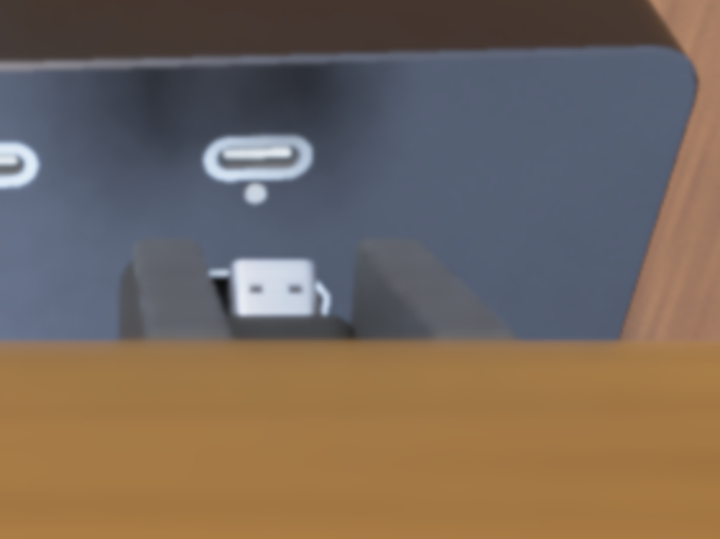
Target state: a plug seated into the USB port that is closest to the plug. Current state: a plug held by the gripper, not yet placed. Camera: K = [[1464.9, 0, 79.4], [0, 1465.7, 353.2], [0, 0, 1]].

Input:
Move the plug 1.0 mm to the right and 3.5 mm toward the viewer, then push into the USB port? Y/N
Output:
No. Swing the plug's tail end 7 deg to the right and 20 deg toward the viewer, pivoting on its tip. Then make that move, and push it straight in.
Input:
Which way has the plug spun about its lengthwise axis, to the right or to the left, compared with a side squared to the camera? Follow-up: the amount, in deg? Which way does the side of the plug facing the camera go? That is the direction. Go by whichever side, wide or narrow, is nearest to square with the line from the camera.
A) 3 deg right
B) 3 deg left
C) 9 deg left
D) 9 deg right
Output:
D
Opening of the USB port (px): [258, 158]
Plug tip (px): [272, 265]
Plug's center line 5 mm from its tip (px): [275, 311]
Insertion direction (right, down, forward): [-0.04, -0.67, 0.74]
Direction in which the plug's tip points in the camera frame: [0.00, -0.89, 0.45]
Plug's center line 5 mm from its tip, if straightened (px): [279, 298]
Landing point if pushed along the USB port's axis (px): [255, 187]
